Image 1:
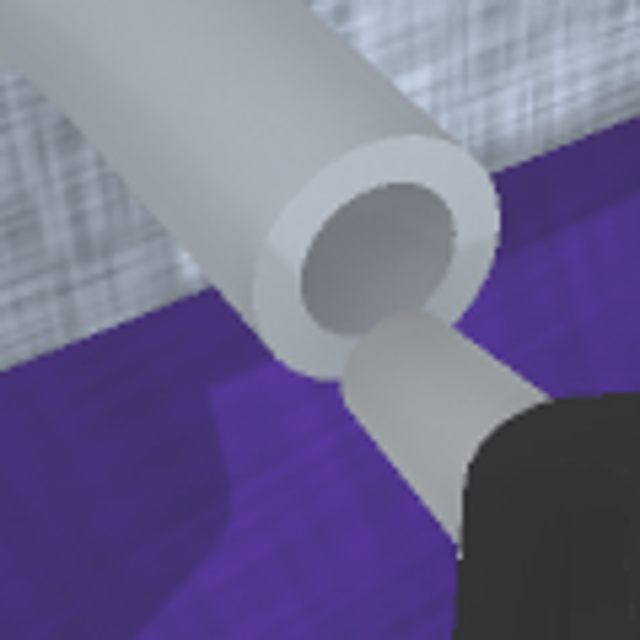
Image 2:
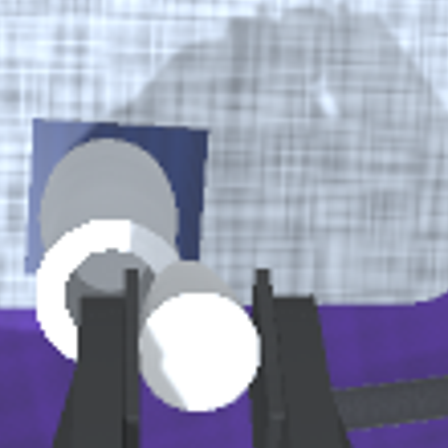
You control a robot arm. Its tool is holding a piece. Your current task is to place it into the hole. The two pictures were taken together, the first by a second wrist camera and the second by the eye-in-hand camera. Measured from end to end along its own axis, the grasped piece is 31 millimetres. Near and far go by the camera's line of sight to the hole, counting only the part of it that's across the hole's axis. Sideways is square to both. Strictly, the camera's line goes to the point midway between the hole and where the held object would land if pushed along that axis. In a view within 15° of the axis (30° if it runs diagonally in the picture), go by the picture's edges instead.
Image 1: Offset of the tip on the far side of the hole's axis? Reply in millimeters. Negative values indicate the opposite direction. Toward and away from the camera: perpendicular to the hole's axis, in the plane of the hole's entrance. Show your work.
Image 1: tip at [397, 366], hole at [379, 261]
Image 2: tip at [186, 296], hole at [112, 296]
Let g be the gap along the axis, d the offset away from image 1's camera, and s the offset to the right in image 1
s ≈ -3.9 mm
In image 1 it looks 5.9 mm out along the axis: 0.69 g + 0.72 d + 0.01 s = 5.9
In image 2 it looks 8.9 mm across the axis (right is positive): 0.92 d - 0.4 s = 8.9
Solving: g = 0.3 mm, d = 8.0 mm
Answer: 8.0
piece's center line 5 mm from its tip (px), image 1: [436, 404]
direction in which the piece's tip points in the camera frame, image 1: [-0.55, -0.51, 0.66]
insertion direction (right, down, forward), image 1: [-0.52, -0.54, 0.66]
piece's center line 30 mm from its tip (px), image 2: [198, 350]
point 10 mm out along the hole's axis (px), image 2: [112, 314]
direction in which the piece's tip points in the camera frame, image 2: [0.00, -0.14, 0.99]
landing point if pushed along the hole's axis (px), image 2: [186, 295]
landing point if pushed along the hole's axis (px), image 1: [395, 364]
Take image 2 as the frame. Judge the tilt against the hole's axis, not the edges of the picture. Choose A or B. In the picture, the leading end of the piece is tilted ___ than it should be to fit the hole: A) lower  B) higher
A
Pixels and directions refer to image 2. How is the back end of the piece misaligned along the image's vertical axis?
Tilted up
